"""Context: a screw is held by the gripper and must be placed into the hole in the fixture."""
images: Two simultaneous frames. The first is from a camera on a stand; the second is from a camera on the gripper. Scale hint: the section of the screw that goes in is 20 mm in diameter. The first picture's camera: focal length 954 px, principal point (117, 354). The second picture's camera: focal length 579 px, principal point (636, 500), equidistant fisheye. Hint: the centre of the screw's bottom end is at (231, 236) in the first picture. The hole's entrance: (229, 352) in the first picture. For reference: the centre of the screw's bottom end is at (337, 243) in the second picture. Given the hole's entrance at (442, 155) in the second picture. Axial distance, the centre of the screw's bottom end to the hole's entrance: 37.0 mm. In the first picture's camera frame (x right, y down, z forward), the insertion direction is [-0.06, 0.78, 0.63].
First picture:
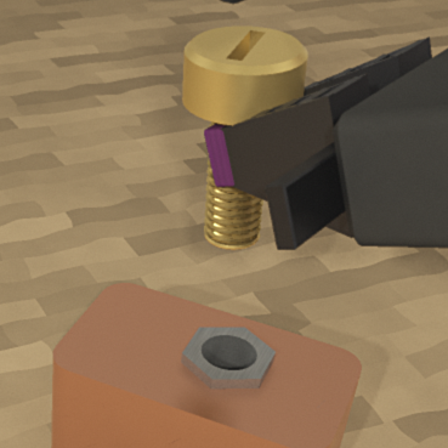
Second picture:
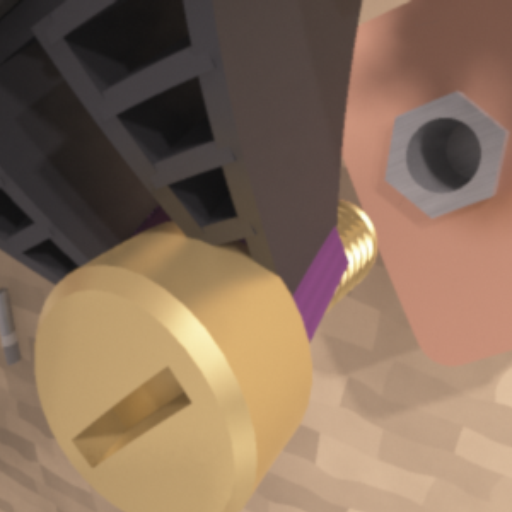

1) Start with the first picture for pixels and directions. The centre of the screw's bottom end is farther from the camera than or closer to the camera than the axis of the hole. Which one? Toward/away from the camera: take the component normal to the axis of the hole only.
farther
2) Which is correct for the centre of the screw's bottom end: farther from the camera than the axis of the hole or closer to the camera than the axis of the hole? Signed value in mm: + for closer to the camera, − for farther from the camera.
-18.3
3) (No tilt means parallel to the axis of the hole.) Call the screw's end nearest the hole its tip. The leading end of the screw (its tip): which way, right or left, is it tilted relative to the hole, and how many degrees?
Right, 4°
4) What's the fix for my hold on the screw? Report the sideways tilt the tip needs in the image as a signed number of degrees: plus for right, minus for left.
-4°
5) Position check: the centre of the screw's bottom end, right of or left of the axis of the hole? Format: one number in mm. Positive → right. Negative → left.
-5.6
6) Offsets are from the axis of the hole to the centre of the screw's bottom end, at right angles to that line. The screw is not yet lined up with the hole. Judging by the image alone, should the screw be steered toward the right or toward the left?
Toward the right
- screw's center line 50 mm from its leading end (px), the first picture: (242, 100)
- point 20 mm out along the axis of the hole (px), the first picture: (236, 307)
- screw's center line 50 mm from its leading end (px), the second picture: (199, 350)
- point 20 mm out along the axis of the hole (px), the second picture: (415, 161)
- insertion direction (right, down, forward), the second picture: [0.00, -0.60, 0.80]
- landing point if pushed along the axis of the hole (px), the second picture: (400, 212)
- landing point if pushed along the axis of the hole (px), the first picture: (218, 320)
